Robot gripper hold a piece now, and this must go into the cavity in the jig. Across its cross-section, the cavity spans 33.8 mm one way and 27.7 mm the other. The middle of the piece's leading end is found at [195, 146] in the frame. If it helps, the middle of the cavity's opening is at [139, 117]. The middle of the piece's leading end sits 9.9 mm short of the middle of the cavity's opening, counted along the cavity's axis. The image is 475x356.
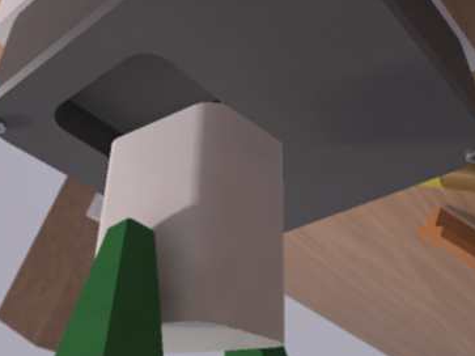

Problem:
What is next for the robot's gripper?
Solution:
Tilt the piece's back end 10° towards the camera, pivoting on its leading end. Shift the piece 1.24 cm left and 0.44 cm away from the camera. Then guide it straight in.

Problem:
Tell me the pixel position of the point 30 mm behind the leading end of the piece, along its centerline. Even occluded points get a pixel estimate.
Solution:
[185, 295]

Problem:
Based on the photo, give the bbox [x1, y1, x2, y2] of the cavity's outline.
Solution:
[42, 43, 239, 172]

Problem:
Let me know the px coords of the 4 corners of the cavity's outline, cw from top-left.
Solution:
[42, 116], [147, 43], [239, 117], [133, 172]

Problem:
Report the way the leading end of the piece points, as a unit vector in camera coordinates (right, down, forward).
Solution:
[0.06, -0.88, 0.47]

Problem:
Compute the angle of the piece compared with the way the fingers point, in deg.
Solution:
13°

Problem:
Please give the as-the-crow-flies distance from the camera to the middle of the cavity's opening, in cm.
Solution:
12.5 cm

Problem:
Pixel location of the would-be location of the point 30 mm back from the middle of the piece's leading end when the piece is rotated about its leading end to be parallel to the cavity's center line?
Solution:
[188, 285]

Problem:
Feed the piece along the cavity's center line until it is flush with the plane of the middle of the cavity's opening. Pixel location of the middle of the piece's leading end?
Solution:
[198, 109]
